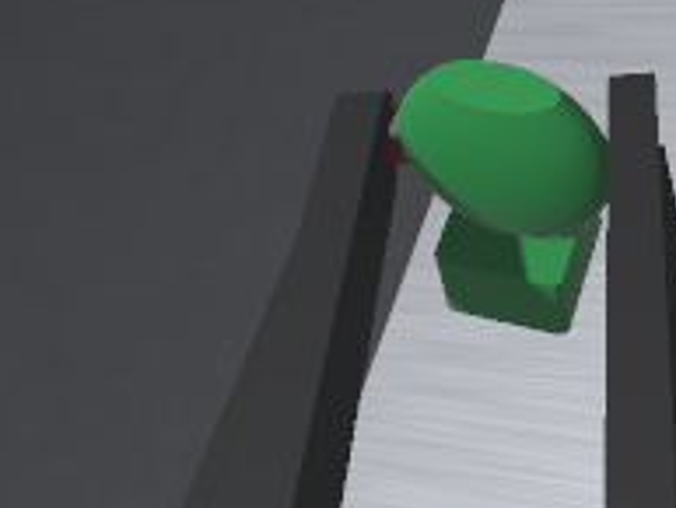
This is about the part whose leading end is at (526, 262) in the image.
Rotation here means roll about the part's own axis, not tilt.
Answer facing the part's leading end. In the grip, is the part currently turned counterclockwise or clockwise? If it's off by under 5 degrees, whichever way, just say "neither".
counterclockwise

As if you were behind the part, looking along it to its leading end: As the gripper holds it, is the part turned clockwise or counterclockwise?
clockwise

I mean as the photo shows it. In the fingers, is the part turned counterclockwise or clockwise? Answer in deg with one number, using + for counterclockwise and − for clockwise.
-17

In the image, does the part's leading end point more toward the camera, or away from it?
away
